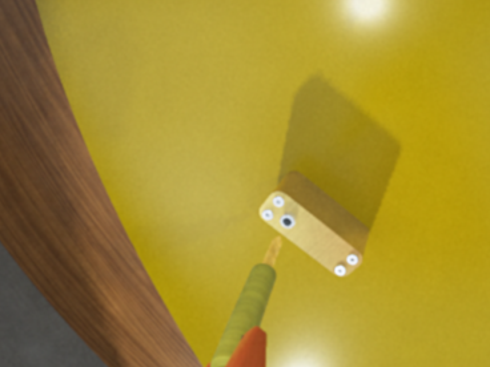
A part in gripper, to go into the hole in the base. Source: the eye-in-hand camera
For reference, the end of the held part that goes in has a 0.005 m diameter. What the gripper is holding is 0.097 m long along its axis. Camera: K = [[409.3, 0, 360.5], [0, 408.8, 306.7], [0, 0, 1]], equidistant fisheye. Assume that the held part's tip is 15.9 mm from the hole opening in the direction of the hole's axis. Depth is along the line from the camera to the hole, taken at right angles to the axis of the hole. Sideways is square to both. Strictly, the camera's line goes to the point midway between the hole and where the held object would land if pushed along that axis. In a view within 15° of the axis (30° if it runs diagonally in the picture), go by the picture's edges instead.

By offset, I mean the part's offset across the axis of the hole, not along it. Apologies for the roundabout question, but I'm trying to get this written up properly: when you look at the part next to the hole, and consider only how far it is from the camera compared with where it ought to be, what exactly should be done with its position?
Move it farther from the camera

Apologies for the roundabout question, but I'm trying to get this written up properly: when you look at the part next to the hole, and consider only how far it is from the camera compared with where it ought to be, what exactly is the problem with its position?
It's too close to the camera

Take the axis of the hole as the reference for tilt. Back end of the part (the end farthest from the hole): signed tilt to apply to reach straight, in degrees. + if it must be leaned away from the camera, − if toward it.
11°

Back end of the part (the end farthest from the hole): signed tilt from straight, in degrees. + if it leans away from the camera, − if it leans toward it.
-11°

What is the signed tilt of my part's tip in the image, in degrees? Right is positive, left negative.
-3°
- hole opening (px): (287, 222)
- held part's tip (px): (279, 236)
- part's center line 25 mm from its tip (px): (269, 260)
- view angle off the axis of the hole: 35°
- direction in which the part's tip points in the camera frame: [0.00, -0.56, 0.83]
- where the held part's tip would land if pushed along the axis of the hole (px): (288, 220)
